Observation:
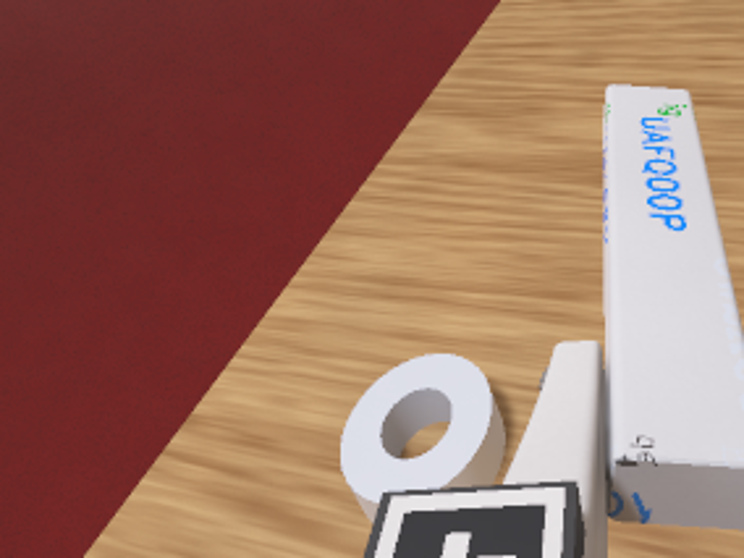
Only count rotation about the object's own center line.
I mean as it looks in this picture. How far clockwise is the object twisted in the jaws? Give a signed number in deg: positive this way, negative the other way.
11
